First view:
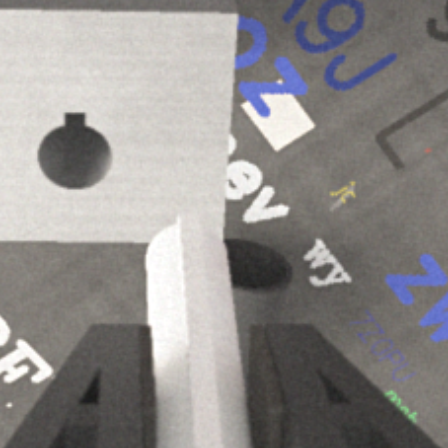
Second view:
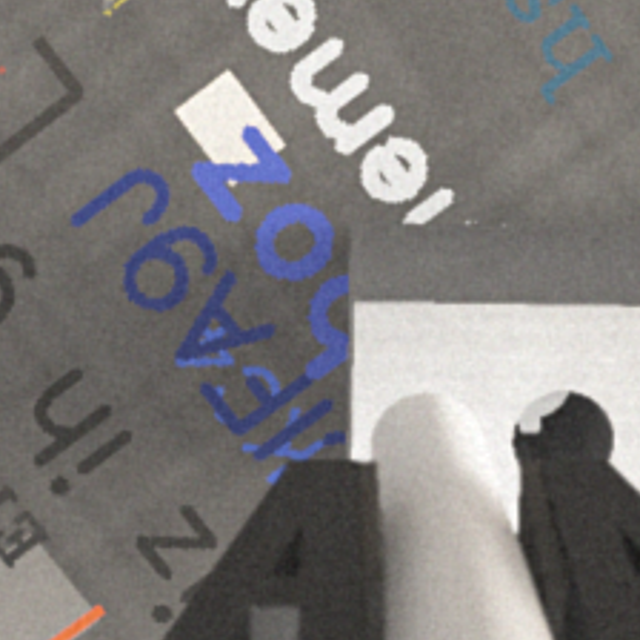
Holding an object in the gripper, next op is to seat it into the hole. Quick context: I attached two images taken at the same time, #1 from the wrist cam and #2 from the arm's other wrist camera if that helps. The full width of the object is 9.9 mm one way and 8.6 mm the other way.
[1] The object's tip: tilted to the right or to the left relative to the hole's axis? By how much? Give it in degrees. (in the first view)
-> 0°

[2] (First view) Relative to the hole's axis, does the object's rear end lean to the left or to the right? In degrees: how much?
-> 0°

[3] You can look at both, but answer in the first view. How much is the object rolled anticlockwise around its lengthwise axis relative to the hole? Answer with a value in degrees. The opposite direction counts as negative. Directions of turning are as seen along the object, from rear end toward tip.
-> 1

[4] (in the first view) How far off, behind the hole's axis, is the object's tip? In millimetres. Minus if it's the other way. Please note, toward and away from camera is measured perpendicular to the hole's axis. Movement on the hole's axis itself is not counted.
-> 4

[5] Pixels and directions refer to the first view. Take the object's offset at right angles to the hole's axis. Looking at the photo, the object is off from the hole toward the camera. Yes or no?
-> No

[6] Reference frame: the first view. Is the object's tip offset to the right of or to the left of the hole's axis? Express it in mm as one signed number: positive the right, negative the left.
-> 12

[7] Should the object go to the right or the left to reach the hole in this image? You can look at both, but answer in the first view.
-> The left
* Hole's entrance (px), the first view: (74, 157)
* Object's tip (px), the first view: (186, 257)
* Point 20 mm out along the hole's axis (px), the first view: (68, 248)
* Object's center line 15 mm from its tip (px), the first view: (193, 341)
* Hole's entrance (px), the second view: (563, 441)
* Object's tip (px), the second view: (426, 447)
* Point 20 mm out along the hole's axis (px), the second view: (596, 505)
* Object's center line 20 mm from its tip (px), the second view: (441, 522)
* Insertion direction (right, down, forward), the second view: [-0.01, -0.19, 0.98]
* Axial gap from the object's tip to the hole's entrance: 16 mm
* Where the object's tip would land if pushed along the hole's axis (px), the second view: (416, 400)
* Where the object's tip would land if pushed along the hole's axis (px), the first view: (181, 183)

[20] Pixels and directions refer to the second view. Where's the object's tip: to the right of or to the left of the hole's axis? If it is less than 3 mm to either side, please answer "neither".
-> Left

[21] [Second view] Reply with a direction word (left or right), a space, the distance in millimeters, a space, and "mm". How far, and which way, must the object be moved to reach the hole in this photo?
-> right 13 mm
